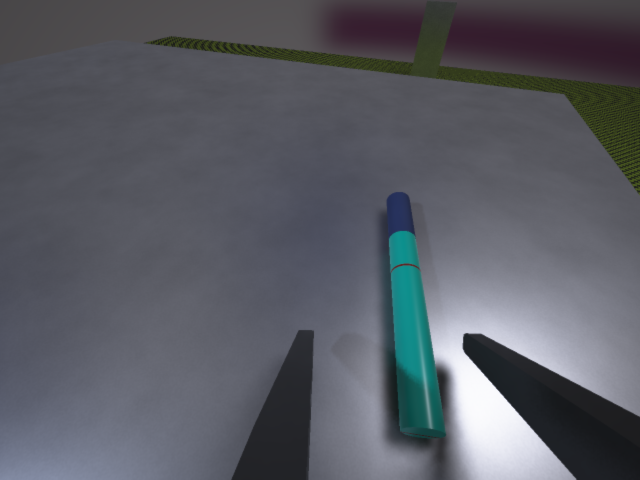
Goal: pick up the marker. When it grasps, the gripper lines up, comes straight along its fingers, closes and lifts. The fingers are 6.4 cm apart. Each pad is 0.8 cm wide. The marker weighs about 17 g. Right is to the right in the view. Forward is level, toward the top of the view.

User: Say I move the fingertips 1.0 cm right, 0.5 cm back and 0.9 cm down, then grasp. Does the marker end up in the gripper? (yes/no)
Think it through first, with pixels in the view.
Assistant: Open fingertips: (335, 357) and (481, 360)
Their height above the table: 0.7 cm
Way in: clear.
The fingers overlap it by 1.9 cm from their tips.
Width at the pads: 1.7 cm
Once gripped, the pads press on it about 10° from head-on.
Weight: about 17 g
Center of mass: (406, 278)
The pads can hold that.
Answer: yes
